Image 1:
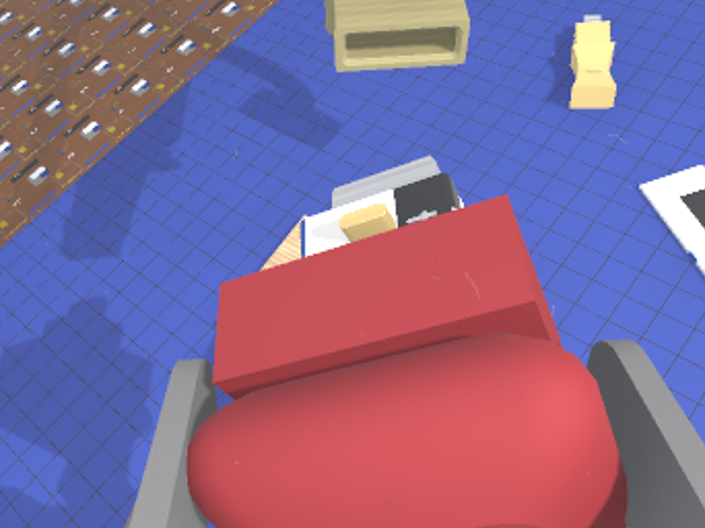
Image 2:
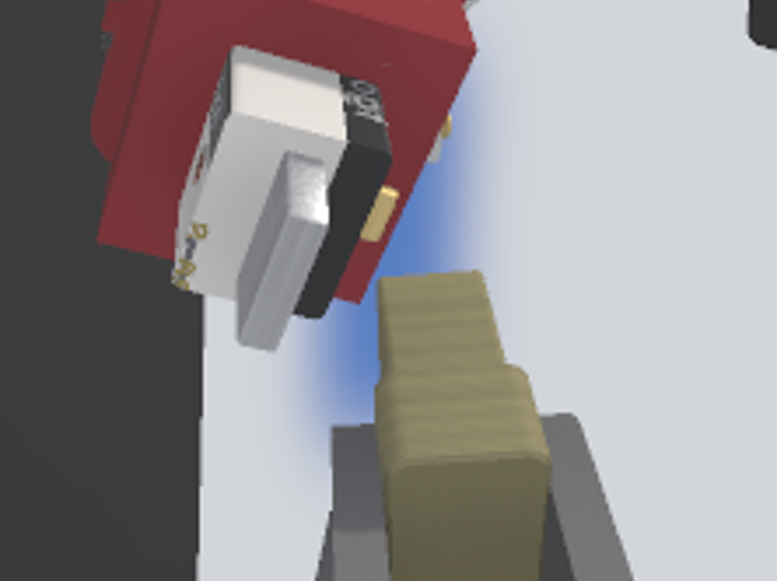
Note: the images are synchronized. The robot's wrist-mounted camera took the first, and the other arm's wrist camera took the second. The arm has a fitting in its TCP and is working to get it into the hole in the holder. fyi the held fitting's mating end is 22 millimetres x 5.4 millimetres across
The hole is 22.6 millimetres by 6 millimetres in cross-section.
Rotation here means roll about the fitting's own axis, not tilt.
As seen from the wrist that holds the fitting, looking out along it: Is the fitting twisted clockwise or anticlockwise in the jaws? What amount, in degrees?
anticlockwise, 22°
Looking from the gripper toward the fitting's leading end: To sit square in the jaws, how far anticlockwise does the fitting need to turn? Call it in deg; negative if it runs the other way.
-22
